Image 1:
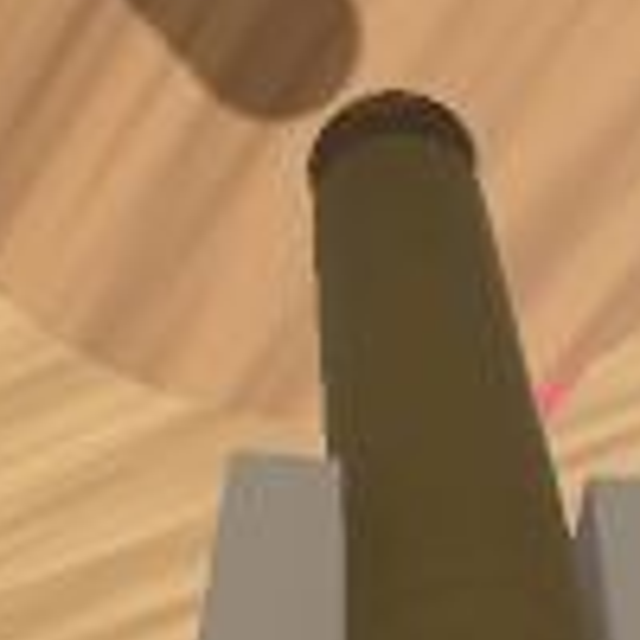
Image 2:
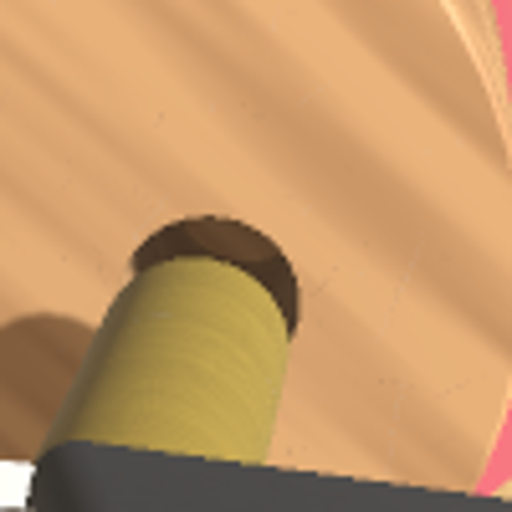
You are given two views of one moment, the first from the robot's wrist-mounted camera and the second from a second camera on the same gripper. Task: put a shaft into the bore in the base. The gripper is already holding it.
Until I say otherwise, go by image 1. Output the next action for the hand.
It's lined up and straight, so slide it straight in.

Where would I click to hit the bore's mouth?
[392, 172]

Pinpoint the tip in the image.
[399, 217]

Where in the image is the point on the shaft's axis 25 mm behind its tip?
[415, 323]

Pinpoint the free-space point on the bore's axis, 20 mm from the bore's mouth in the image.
[404, 247]

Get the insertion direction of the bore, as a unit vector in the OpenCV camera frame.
[-0.03, -0.45, 0.90]

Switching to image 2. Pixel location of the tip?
[192, 349]

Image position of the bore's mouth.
[207, 305]

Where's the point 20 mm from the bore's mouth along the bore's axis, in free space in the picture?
[181, 380]

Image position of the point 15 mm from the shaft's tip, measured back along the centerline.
[171, 411]

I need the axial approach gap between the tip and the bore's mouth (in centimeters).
1.2 cm

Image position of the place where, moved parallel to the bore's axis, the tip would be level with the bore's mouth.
[208, 306]

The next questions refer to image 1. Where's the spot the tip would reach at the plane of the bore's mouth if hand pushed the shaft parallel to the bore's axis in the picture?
[392, 172]

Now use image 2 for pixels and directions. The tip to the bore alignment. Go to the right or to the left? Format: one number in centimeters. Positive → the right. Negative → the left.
0.0
